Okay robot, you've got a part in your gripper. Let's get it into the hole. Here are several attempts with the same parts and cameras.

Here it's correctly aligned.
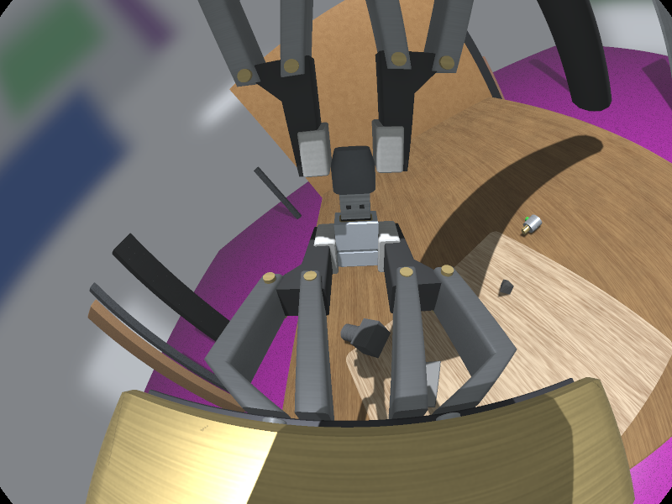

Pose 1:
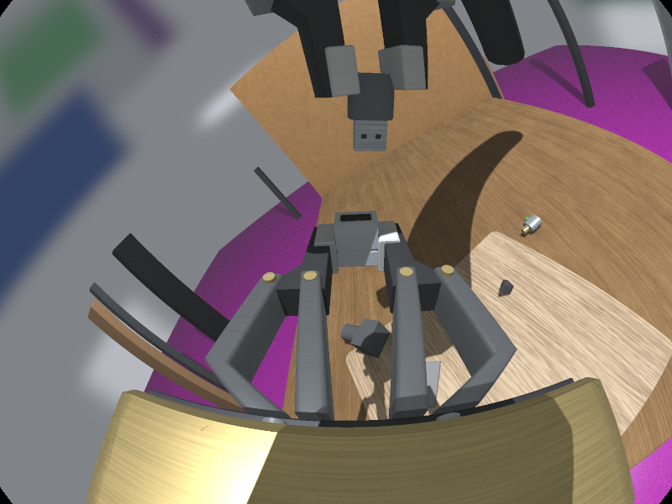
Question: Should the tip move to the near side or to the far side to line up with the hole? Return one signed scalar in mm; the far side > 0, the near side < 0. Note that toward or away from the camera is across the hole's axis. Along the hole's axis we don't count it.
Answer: -4
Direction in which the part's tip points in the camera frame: [0.02, 0.79, 0.62]
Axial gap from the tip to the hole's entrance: 28 mm

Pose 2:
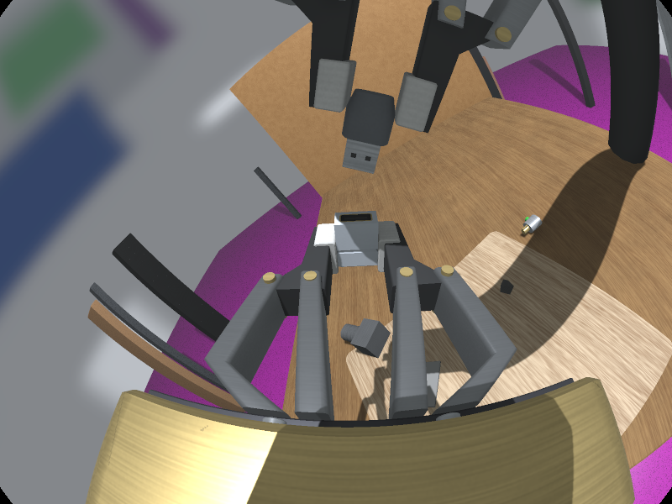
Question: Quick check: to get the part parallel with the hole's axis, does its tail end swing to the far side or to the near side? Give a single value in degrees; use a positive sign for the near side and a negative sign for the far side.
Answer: -8
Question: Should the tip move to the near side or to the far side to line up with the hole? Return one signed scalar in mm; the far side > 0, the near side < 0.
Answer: 0
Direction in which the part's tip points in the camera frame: [-0.14, 0.68, 0.72]
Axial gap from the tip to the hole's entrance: 22 mm

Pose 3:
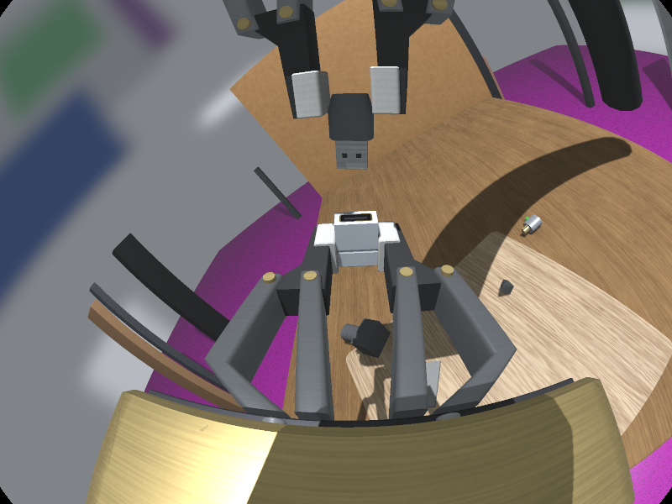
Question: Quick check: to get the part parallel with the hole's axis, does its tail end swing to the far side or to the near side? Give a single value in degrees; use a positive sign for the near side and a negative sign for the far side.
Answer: -2
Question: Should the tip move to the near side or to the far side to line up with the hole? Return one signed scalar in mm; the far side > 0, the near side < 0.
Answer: -5
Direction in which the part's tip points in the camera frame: [0.06, 0.76, 0.64]
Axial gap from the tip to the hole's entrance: 20 mm
